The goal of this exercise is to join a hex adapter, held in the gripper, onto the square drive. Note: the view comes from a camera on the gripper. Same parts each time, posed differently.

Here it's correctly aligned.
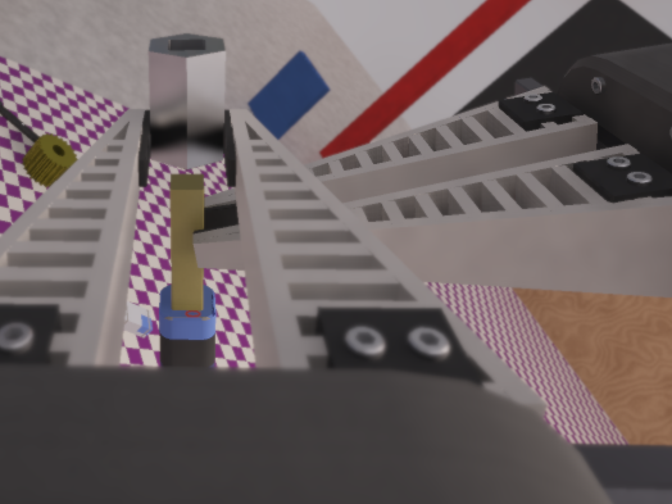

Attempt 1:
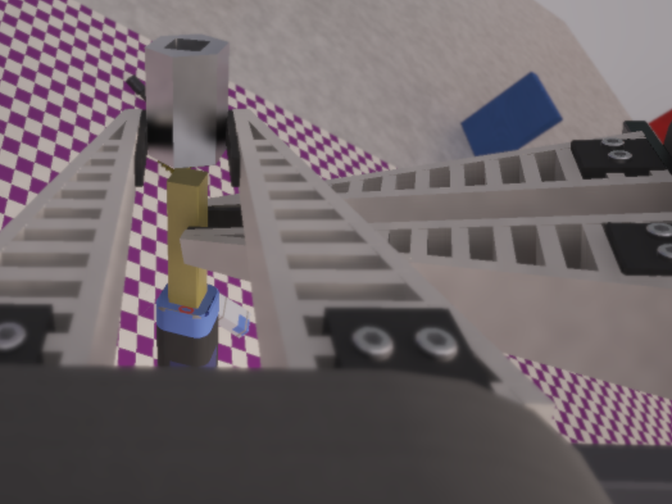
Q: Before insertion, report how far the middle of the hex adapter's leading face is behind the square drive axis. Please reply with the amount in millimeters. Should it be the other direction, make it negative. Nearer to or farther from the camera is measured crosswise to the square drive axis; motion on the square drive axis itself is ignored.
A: 0
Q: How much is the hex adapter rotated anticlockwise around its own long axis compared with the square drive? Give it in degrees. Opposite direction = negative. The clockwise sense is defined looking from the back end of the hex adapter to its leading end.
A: 0
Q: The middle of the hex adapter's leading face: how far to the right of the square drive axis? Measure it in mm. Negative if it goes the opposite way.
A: 0
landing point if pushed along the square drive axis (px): [187, 176]

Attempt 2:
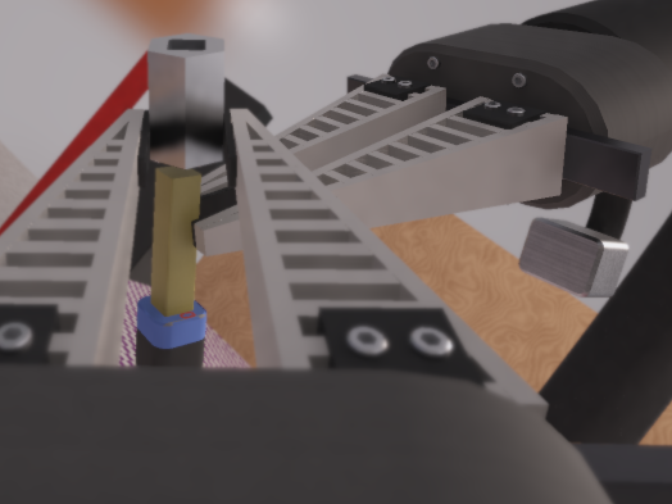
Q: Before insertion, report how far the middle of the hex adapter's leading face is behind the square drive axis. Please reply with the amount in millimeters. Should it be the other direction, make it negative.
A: 3
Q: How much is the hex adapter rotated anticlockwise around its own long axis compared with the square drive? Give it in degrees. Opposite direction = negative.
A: -32
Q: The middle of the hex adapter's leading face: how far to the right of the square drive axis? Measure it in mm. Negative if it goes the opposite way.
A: 2
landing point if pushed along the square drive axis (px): [186, 168]
